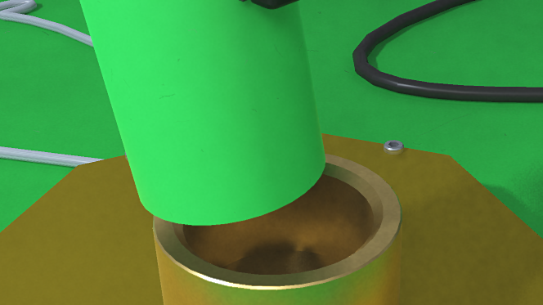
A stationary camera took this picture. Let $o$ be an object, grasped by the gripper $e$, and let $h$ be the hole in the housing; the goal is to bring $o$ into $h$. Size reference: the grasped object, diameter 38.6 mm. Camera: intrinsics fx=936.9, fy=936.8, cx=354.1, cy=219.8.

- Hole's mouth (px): [278, 210]
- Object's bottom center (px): [232, 172]
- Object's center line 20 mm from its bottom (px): [211, 83]
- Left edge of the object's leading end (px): [139, 188]
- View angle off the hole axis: 56°
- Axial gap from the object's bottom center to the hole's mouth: 11 mm
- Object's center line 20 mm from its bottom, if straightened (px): [224, 83]
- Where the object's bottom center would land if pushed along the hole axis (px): [236, 216]
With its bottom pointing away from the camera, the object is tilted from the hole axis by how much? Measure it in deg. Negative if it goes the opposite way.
-2
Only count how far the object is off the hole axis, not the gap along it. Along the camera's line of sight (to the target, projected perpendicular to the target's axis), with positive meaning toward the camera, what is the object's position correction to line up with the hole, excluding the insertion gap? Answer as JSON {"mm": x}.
{"mm": -1}
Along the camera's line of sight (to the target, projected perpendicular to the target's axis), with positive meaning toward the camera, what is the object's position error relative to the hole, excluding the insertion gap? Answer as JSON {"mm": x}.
{"mm": 1}
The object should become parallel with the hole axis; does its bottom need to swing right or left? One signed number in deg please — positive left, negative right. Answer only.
+7
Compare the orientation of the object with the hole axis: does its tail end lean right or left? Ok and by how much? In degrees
Left, 7°
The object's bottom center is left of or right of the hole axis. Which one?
Left
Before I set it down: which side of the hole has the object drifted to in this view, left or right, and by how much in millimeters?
Left, 9 millimeters
